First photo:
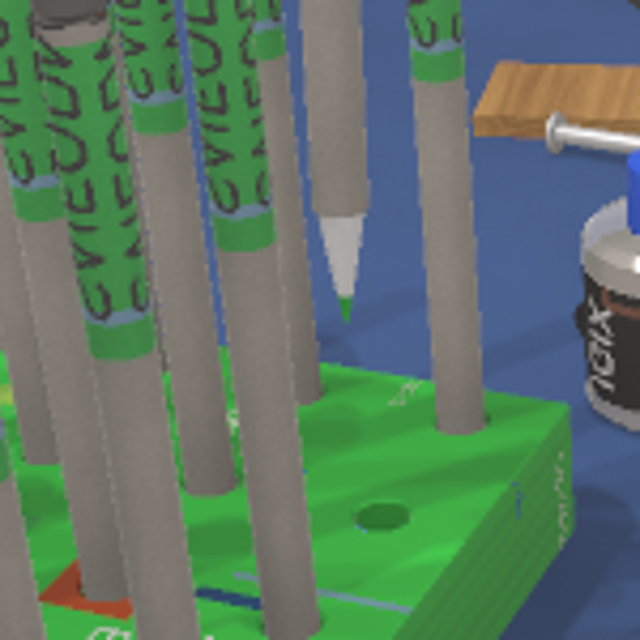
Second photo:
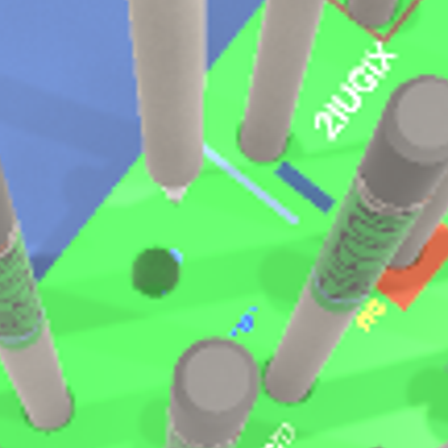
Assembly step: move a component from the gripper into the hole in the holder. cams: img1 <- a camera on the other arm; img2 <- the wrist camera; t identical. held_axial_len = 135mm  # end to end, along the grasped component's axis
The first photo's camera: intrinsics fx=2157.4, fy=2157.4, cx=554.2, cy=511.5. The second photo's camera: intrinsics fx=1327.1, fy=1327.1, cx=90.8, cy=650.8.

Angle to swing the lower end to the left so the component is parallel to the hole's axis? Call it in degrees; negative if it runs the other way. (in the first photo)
-2
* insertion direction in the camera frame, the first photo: [0.03, 0.84, 0.54]
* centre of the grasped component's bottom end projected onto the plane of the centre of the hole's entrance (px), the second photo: [171, 268]
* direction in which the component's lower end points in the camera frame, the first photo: [-0.01, 0.85, 0.53]
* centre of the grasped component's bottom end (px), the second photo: [176, 203]
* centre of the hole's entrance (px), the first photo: [382, 514]

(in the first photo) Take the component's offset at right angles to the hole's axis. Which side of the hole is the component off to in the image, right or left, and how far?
Left, 2.6 mm

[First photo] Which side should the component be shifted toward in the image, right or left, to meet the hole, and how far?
Right, 2.6 mm
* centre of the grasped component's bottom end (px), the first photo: [346, 321]
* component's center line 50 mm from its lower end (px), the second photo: [168, 50]
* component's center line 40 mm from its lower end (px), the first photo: [332, 49]
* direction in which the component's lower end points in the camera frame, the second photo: [0.08, 0.00, 1.00]
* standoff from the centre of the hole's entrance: 33.4 mm

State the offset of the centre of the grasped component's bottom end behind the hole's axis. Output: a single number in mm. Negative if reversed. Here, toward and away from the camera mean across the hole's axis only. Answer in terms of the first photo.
-0.9
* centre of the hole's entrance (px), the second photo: [155, 271]
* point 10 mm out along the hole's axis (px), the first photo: [377, 457]
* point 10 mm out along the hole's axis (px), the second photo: [155, 253]
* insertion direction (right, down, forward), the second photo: [0.04, 0.00, 1.00]
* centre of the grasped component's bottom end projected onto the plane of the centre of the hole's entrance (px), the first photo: [365, 518]

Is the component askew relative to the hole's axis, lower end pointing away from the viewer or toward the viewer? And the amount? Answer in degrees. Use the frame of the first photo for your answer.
0 deg

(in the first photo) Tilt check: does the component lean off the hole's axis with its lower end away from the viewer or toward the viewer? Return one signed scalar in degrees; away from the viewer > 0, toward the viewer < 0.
0

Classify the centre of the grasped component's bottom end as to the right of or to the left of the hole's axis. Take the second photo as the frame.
right

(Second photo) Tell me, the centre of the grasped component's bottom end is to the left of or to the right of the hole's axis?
right

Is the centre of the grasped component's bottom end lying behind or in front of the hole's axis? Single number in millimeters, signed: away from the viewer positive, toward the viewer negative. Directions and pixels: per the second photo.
0.5
